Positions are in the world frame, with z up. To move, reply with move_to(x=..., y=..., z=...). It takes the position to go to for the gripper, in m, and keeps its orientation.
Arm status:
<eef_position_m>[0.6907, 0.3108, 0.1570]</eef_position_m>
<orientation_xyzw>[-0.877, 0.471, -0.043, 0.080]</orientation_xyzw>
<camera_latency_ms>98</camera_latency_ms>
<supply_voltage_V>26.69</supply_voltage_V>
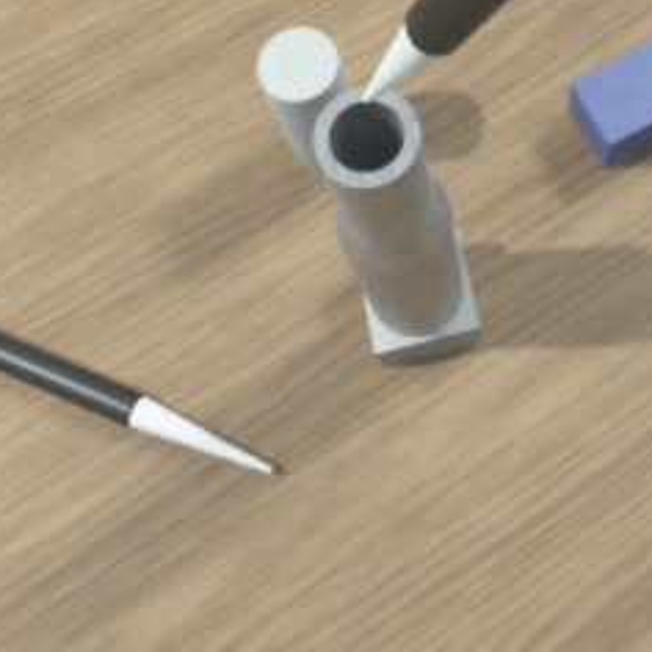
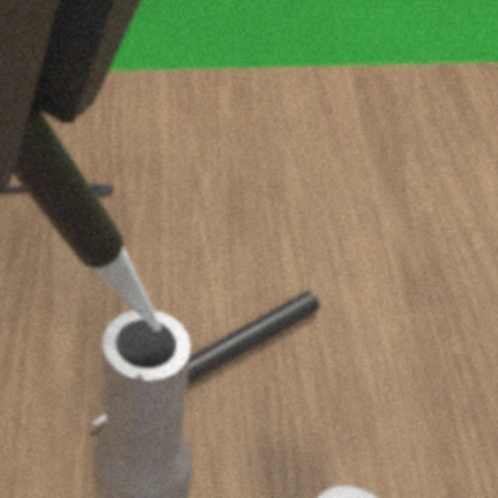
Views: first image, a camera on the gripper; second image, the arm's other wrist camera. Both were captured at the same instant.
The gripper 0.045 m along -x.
move_to(x=0.6457, y=0.3108, z=0.1570)
